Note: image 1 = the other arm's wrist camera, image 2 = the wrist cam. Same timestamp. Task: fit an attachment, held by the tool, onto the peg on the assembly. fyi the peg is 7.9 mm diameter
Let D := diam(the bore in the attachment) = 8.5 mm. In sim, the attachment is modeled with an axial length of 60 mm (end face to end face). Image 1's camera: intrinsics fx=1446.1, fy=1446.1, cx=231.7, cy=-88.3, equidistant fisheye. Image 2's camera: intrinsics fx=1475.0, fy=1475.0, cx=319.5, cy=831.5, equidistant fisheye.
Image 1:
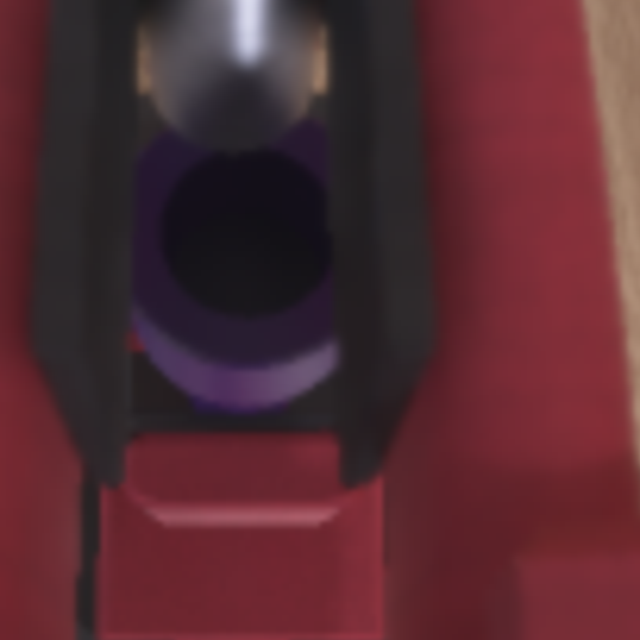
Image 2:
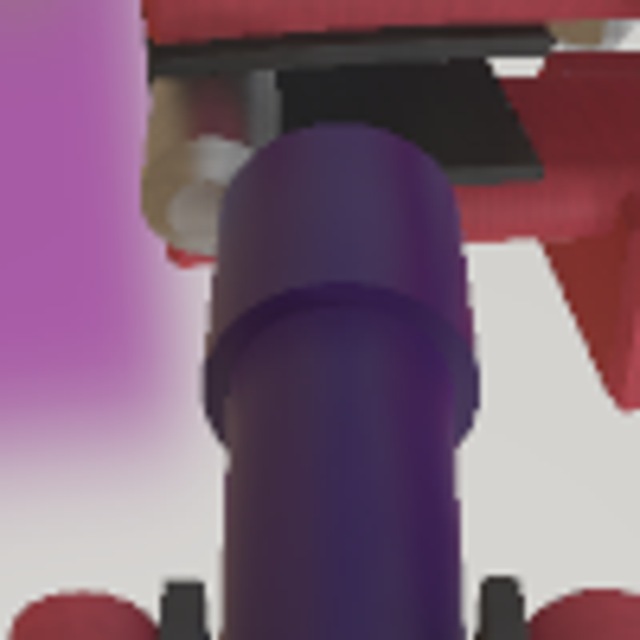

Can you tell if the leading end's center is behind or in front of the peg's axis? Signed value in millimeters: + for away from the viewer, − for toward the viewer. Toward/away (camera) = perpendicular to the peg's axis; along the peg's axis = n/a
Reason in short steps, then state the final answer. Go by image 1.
Image 1: leading end at (248, 231), peg at (232, 88)
Image 2: leading end at (339, 224), peg at (208, 213)
Let g be the gap along the axis, d the offset away from image 1's camera, and s the offset to the right in image 1
s ≈ 0.9 mm
In image 1 it looks 6.8 mm out along the axis: 0.37 g - 0.93 d + 0.02 s = 6.8
In image 2 it looks 0.3 mm out along the axis: 0.53 g + 0.1 d + 0.84 s = 0.3
Solving: g = 0.5 mm, d = -7.1 mm
Final answer: -7.1
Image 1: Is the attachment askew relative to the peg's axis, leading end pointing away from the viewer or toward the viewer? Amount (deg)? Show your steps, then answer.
Leading end at (248, 231)
50 mm back along its center line: (240, 373)
If it were straight, that would be at (242, 398)
The difference has a component of 24.7 px away from the viewer
At about 12.08 px/mm, that's 24.7 / 12.08 = 2.0 mm
Its back end leans asin(2.0 / 50) = 2° that way, so its leading end points toward the viewer
Final answer: Toward, 2 deg
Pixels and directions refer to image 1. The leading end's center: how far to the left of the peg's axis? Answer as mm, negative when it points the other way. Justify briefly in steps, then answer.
Leading end at (248, 231), peg at (232, 88)
Gap along the axis ≈ 0.4 mm
Pushed straight on, it lands at (249, 228)
Its miss has a component of 19.3 px to the right
Scale that way ≈ 20.86 px/mm
Offset = 19.3 / 20.86 = 0.9 mm
Final answer: -0.9
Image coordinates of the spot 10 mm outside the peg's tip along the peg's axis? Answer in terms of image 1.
(232, 154)
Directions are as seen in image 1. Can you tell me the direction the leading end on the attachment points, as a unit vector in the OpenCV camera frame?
[0.00, -0.44, -0.90]
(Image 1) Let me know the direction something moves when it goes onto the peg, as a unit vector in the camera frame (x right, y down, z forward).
[0.00, -0.48, -0.88]
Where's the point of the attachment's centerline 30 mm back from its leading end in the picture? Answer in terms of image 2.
(342, 623)
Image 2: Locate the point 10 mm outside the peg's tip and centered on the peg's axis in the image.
(204, 318)
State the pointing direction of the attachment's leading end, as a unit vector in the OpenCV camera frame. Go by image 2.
[0.01, -0.83, 0.56]
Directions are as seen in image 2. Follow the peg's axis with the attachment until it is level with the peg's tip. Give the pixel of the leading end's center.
(339, 220)
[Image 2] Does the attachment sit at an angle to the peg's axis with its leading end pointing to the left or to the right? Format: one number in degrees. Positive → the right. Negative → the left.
2
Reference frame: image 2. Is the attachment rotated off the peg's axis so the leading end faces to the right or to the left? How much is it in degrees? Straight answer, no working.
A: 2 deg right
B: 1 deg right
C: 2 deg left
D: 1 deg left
A
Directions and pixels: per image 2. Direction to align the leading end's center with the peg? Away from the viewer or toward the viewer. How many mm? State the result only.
Toward, 0.7 mm
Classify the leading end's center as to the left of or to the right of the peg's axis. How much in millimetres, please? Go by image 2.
Right, 7.2 mm
